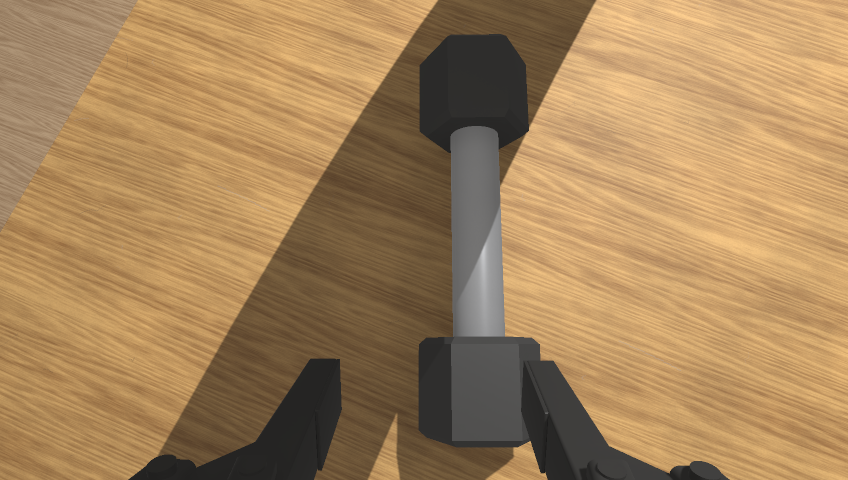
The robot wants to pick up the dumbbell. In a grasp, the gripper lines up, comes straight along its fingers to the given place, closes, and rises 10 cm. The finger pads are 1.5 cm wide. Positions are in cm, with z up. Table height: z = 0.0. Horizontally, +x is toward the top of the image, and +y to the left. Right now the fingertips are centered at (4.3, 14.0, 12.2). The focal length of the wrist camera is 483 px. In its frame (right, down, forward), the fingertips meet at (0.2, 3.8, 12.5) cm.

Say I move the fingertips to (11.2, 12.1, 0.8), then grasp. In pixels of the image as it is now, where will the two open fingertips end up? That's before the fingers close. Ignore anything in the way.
(422, 228) and (512, 229)

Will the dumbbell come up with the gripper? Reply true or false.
true

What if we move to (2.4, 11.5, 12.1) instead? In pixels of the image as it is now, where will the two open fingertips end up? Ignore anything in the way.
(434, 460) and (621, 462)

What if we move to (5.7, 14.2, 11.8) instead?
(336, 330) and (508, 332)
